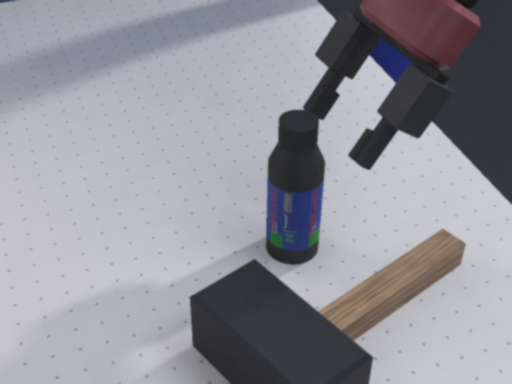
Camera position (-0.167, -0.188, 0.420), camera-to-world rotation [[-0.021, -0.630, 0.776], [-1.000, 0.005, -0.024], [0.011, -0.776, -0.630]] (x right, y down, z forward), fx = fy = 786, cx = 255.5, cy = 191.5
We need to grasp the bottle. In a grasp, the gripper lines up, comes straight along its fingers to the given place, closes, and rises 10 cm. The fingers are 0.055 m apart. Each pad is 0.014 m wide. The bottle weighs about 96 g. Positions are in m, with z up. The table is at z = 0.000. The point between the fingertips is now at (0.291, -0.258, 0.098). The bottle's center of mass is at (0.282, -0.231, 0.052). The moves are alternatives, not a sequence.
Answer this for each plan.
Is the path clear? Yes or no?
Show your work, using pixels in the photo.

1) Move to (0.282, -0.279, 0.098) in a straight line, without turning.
Path of the gripper's tip: (334, 137) to (365, 144)
Height above the table: 0.098 m to 0.098 m
Nothing is in the way.
Answer: Yes

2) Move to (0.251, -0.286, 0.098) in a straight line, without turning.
Path of the gripper's tip: (334, 137) to (382, 170)
Height above the table: 0.098 m to 0.098 m
Nothing is in the way.
Answer: Yes

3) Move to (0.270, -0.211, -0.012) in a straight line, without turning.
Path of the gripper's tip: (334, 137) to (266, 268)
Height above the table: 0.098 m to -0.012 m
After 0.096 m, the body of the gripper hits the bottle at (319, 151).
Answer: No
